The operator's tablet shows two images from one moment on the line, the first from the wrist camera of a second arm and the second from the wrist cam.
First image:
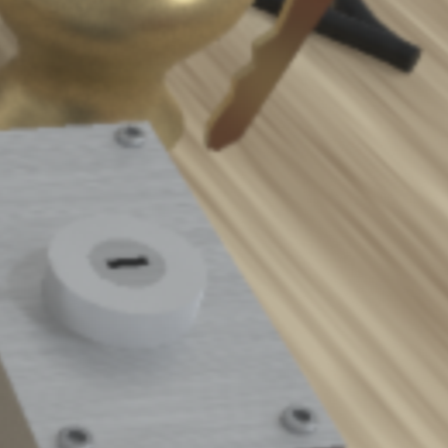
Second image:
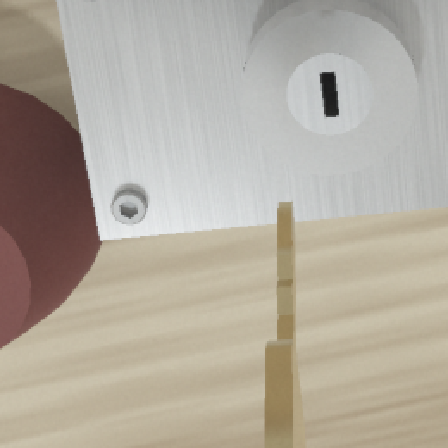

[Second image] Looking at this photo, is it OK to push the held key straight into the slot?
Not yet. Swing the held key's rear end 18° towards the camera, pivoting on its tip. Shift the held key 6 mm right and 6 mm towards the camera. Then slide it straight in.
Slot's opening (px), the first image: [127, 263]
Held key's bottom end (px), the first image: [210, 147]
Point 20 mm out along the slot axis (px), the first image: [154, 159]
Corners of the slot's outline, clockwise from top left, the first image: [105, 260], [145, 257], [150, 265], [109, 268]
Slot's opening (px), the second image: [329, 94]
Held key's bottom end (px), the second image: [286, 207]
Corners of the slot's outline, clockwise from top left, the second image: [319, 72], [335, 71], [339, 116], [324, 117]
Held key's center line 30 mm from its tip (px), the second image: [287, 391]
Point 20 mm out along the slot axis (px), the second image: [331, 148]
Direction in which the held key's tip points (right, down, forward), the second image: [-0.04, -0.65, 0.76]
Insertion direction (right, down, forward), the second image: [-0.02, -0.38, 0.92]
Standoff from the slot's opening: 26 mm
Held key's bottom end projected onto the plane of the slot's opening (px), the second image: [290, 130]
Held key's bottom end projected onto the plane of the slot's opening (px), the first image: [169, 285]
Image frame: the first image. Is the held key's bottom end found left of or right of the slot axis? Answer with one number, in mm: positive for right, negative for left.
7
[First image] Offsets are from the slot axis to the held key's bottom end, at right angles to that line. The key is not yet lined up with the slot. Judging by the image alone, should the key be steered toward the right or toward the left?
Toward the left
